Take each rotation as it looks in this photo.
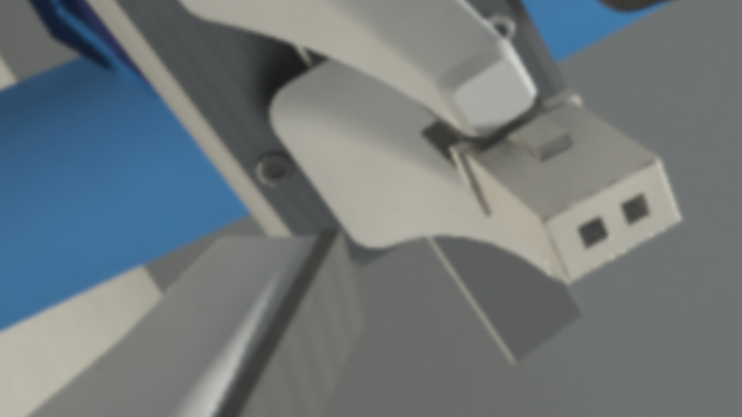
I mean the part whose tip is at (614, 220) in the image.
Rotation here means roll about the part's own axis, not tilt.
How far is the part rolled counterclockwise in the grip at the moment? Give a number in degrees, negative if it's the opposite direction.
-7
